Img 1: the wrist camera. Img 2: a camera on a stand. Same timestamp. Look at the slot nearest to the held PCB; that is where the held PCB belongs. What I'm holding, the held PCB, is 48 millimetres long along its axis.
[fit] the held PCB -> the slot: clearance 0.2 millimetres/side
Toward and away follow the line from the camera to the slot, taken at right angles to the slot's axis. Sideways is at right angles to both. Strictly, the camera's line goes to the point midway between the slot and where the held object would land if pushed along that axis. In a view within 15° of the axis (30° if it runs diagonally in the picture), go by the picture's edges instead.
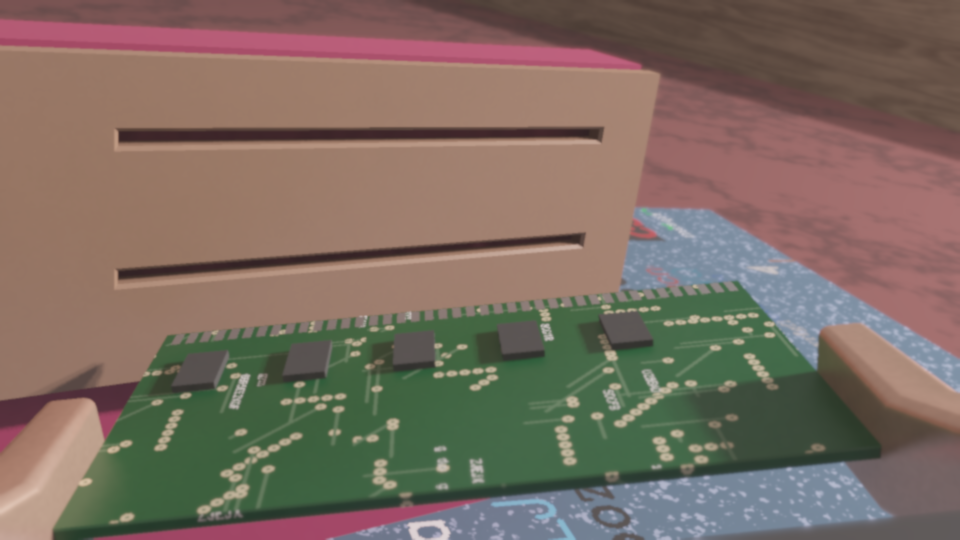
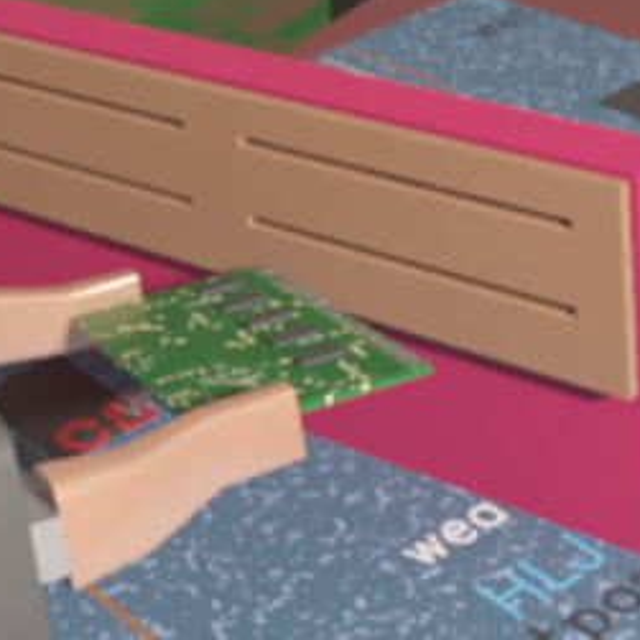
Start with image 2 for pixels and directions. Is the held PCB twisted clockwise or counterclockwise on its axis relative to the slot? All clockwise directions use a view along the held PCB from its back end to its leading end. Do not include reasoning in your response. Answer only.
counterclockwise
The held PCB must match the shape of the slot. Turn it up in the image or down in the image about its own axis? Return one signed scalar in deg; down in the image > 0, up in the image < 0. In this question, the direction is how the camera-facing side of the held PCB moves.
11.7
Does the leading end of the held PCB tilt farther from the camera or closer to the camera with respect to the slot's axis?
closer
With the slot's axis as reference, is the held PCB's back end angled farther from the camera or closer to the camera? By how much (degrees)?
farther, 21.3°
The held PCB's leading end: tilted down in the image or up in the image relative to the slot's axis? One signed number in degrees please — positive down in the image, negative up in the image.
20.0
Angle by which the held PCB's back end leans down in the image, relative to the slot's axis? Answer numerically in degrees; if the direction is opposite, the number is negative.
-20.0
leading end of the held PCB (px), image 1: [455, 312]
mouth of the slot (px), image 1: [383, 256]
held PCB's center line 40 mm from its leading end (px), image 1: [468, 453]
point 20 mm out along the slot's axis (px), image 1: [443, 303]
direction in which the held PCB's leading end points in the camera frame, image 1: [-0.06, -0.34, 0.94]
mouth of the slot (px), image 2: [401, 264]
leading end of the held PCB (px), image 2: [340, 312]
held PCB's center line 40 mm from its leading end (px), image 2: [165, 364]
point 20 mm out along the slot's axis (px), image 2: [349, 305]
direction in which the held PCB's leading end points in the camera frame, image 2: [0.94, -0.20, 0.29]
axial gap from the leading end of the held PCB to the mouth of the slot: 23 mm
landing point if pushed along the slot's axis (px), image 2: [401, 264]
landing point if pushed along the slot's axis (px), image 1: [383, 256]
